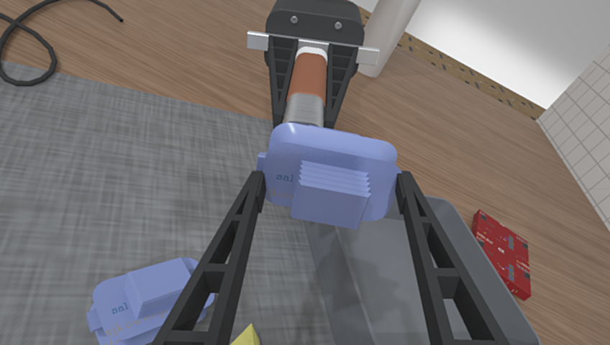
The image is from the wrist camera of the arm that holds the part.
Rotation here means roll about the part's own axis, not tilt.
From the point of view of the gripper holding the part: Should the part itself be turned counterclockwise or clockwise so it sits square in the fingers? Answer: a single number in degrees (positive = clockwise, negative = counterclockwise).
-13

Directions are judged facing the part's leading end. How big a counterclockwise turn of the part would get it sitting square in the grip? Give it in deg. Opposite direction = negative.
-13
